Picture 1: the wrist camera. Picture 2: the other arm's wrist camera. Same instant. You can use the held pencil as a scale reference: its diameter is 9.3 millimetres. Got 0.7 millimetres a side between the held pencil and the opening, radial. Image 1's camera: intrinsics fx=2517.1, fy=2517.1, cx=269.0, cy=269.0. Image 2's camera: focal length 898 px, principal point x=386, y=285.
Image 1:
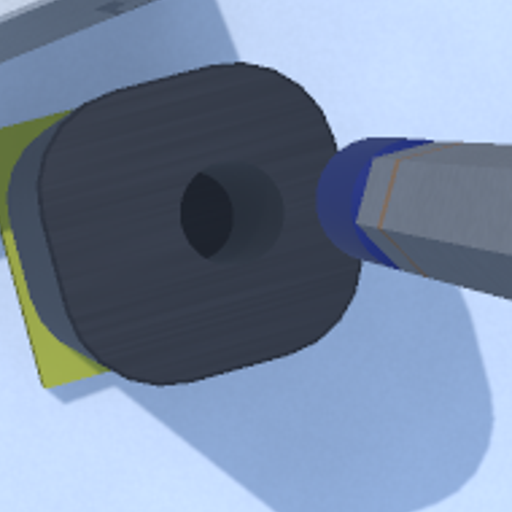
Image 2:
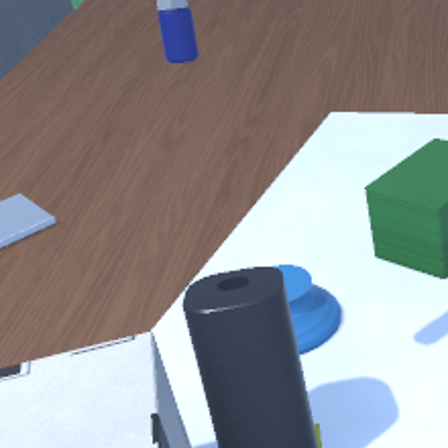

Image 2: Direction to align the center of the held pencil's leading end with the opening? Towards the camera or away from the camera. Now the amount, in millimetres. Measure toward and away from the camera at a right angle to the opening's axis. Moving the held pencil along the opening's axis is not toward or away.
towards, 1.3 mm

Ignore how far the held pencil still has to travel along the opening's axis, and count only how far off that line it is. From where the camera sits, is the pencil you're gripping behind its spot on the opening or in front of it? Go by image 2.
Behind

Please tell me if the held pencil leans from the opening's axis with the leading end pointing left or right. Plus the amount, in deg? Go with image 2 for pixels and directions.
left, 3 deg

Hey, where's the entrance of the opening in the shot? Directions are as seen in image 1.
x=232, y=213

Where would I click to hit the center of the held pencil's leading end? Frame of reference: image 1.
x=374, y=199

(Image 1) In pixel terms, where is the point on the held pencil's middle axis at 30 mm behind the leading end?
x=477, y=214

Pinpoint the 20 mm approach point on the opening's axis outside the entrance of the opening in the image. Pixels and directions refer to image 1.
x=261, y=210

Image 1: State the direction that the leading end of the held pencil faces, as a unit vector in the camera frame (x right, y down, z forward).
[-0.18, -0.06, 0.98]

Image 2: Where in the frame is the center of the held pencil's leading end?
x=183, y=61

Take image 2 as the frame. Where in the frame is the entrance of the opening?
x=233, y=283

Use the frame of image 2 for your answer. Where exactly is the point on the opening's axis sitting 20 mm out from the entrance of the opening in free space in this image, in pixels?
x=219, y=223

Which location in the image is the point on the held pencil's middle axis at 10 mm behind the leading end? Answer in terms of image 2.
x=176, y=24

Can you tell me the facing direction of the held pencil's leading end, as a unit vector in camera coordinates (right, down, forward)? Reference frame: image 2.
[0.09, 0.93, 0.37]

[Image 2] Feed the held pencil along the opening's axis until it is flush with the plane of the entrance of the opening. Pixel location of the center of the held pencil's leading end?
x=233, y=282

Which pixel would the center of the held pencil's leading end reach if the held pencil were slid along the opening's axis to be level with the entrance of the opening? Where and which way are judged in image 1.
x=244, y=210
